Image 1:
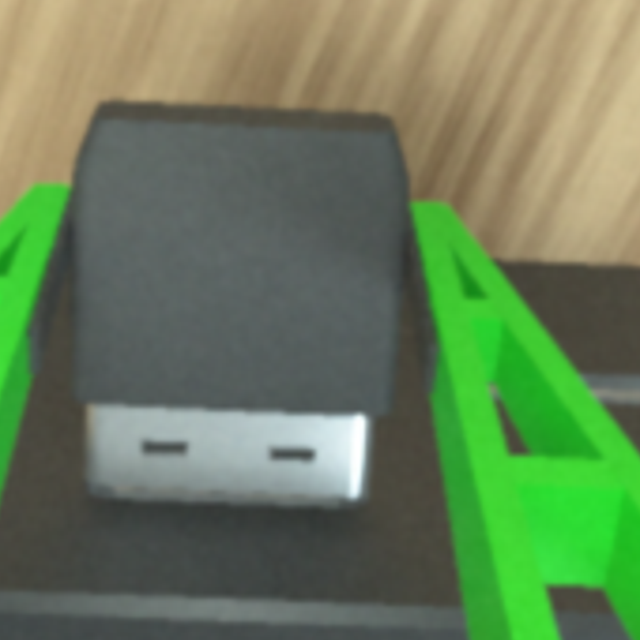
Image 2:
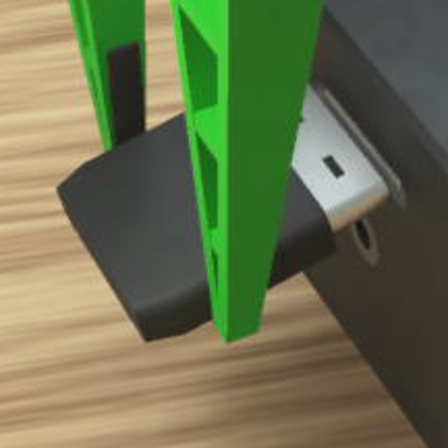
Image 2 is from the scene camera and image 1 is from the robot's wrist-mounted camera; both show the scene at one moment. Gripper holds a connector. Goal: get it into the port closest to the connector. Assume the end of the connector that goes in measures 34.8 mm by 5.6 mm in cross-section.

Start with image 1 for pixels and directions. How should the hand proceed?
Swing the connector's tail end 10 degrees to the near side, pivoting on its leading end. Shift the connector 2.0 mm to the far side. Then slide it straight in.
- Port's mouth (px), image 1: (227, 484)
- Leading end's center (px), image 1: (226, 480)
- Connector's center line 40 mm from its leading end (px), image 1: (242, 168)
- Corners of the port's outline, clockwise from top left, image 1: (89, 461), (365, 472), (369, 507), (82, 496)
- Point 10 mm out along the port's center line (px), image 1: (230, 418)
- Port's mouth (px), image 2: (357, 139)
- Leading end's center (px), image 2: (345, 136)
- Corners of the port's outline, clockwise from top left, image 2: (311, 68), (405, 186), (406, 214), (313, 96)
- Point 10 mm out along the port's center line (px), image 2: (305, 159)
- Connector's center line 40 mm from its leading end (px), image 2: (134, 245)
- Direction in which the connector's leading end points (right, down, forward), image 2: [0.86, -0.44, 0.28]
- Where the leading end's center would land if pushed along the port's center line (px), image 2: (357, 131)
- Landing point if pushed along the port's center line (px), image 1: (225, 495)

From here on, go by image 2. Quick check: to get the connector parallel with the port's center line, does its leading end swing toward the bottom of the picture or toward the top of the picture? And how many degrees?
Down, 7 degrees
